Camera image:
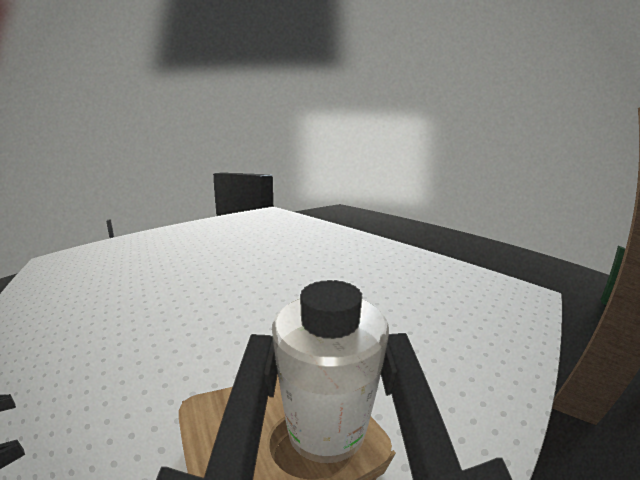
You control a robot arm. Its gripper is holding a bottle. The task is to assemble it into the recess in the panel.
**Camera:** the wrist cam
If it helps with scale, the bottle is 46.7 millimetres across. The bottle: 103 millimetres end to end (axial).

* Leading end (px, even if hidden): (326, 432)
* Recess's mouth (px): (310, 442)
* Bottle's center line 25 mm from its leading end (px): (327, 411)
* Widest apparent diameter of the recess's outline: 83 px
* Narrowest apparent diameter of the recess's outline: 67 px
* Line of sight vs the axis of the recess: 26 degrees
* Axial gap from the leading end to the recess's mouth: 10.4 mm
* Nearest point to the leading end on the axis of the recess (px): (310, 436)
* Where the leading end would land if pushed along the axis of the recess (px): (326, 439)

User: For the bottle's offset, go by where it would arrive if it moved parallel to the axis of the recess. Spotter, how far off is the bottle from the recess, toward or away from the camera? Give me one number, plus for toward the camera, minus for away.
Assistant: -3.0 mm
